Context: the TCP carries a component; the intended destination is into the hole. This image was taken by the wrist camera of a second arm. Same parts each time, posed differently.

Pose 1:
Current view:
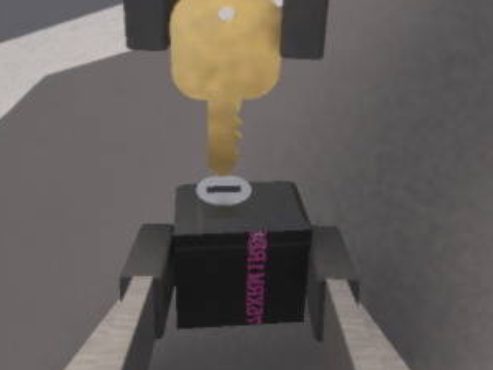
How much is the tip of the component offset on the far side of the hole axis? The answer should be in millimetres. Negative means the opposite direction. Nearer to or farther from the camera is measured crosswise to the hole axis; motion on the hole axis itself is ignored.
0.0

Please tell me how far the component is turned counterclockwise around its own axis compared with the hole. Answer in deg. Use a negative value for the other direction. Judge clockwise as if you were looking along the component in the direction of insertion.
0.0

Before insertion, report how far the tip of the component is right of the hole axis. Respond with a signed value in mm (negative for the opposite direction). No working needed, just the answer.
+0.1

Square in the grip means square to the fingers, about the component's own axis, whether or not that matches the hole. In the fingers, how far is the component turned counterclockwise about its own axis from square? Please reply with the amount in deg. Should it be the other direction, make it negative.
+12.0

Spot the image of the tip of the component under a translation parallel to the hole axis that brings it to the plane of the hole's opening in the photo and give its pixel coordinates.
x=224, y=189

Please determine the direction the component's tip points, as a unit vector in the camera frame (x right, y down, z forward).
[-0.02, 0.93, 0.38]

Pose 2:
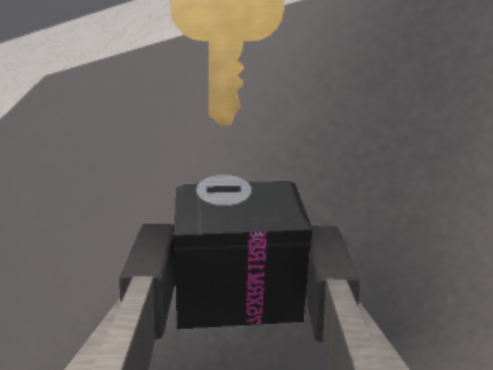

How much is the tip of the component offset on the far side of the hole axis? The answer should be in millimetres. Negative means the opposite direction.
+0.1

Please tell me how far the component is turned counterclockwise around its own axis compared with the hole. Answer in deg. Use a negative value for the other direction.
-2.6

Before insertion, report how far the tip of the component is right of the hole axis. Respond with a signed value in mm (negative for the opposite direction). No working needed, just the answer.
+0.2

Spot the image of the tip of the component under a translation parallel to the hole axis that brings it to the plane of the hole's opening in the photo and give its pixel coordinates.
x=224, y=189

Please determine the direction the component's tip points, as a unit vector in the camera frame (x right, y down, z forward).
[-0.02, 0.93, 0.38]
